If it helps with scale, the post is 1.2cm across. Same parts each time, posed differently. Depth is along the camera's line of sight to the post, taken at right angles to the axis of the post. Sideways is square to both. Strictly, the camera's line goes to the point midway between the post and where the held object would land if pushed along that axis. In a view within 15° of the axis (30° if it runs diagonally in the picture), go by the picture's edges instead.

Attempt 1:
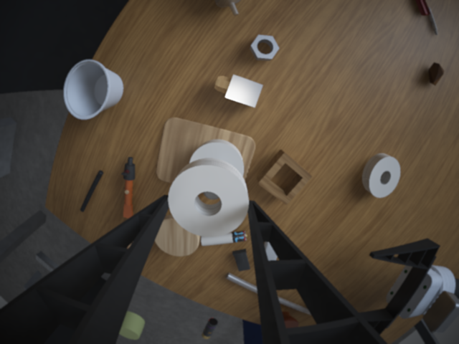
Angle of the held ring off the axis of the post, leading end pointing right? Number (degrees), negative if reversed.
0
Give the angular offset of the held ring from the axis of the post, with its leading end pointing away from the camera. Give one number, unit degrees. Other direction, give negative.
0

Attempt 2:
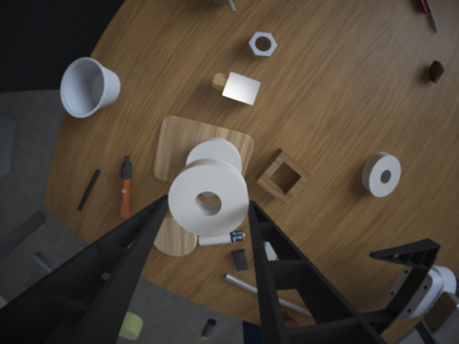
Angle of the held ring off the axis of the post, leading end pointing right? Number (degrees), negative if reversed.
+1
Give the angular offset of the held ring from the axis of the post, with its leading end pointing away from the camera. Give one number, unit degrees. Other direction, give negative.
0
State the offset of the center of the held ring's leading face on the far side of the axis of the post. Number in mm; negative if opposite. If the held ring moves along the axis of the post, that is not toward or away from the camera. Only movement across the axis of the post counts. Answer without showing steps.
+1.6

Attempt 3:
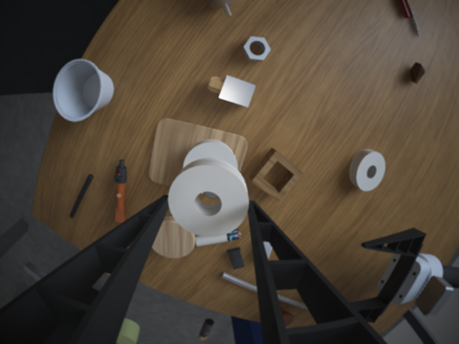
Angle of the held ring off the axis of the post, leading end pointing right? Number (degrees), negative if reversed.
+6
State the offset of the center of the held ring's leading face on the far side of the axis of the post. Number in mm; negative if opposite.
-0.1

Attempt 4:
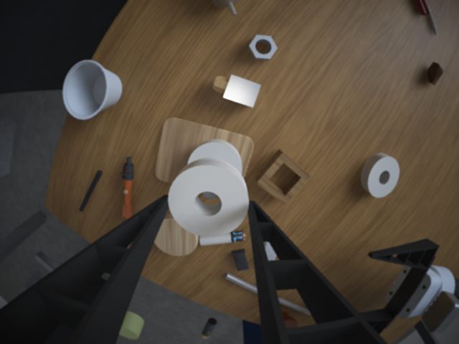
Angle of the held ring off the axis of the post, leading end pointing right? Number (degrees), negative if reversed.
0
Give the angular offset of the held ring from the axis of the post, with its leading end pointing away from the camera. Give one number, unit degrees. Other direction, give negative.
0
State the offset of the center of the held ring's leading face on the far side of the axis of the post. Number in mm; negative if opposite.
0.0

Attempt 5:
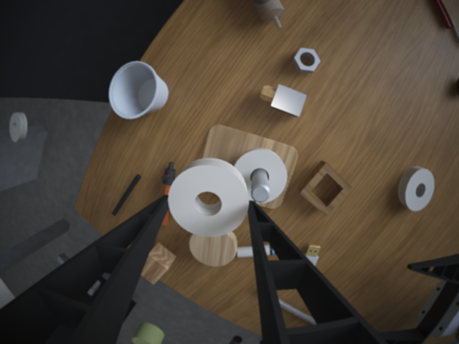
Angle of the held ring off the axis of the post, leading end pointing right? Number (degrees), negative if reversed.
-9
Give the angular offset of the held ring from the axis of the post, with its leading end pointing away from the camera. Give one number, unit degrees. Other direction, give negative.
-4

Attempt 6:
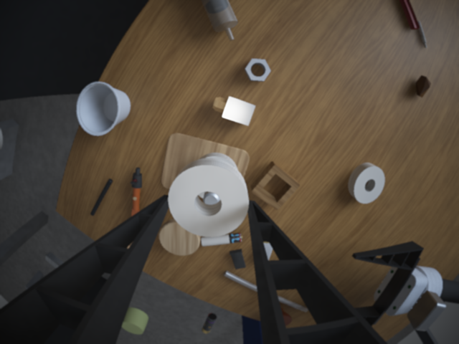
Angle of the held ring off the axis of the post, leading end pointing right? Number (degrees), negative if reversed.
0
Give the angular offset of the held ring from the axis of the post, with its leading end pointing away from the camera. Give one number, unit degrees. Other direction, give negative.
0
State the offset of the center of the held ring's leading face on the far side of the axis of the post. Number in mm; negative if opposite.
-16.2

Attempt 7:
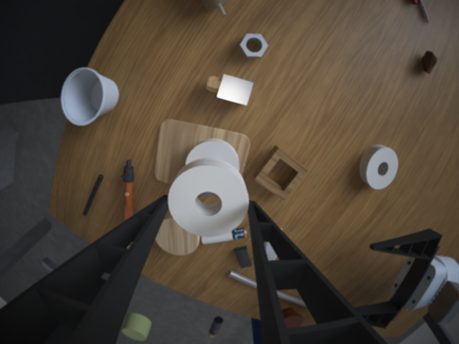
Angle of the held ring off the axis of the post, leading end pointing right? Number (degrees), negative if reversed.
-3
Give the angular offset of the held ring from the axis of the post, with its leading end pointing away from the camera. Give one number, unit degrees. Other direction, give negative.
0
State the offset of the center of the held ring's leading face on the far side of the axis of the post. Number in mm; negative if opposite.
-0.4

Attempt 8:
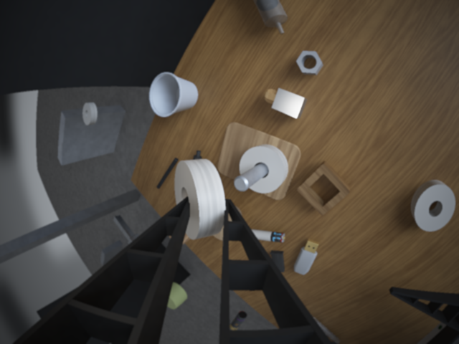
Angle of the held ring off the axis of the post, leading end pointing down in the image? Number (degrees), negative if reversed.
+21
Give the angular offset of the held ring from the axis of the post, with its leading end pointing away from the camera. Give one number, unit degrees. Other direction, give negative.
-25
